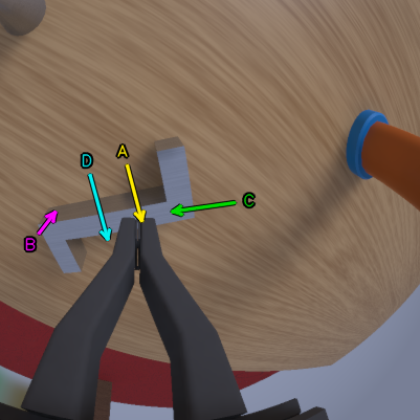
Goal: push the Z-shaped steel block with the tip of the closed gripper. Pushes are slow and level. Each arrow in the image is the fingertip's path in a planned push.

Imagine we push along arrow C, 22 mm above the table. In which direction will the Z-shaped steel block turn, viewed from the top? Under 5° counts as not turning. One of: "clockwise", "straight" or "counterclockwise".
straight
